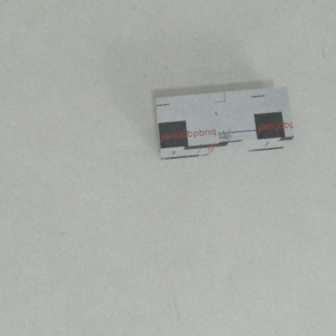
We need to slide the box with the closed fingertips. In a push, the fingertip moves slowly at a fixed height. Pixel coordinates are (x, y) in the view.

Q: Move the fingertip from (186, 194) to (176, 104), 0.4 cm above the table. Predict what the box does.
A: It slides, and turns clockwise by about 45° (seen from above).
